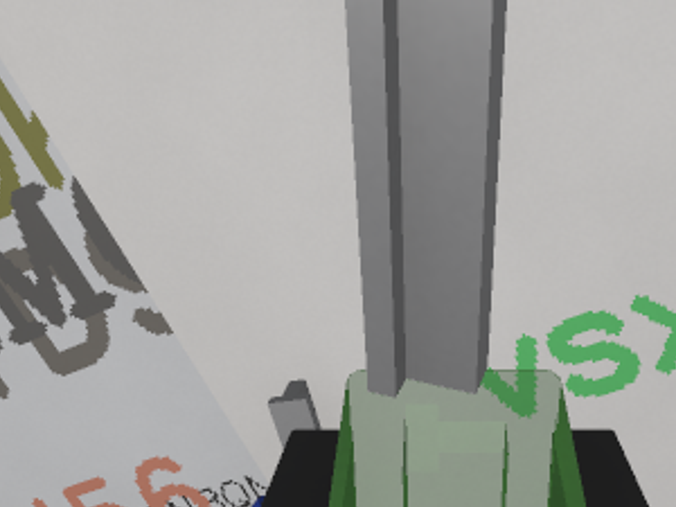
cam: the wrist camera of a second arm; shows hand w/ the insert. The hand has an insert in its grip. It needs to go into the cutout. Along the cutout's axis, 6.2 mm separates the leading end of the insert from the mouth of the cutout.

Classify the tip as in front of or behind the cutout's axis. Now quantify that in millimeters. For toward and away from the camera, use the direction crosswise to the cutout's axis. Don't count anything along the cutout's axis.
0 mm

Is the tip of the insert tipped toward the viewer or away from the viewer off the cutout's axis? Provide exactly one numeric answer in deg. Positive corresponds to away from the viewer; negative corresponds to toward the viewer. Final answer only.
6

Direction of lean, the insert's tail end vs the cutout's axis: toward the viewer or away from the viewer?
Toward

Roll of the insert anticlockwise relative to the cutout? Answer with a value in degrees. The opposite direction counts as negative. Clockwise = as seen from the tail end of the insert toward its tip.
-18

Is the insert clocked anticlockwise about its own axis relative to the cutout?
No

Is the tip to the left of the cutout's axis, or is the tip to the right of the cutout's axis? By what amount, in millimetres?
Left, 2 mm

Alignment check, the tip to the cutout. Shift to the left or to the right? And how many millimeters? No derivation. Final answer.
Right, 2 mm
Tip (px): [433, 369]
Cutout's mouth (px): [455, 436]
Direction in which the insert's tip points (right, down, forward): [0.00, 0.80, 0.61]
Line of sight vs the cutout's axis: 49 degrees
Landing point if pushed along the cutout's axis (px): [433, 435]
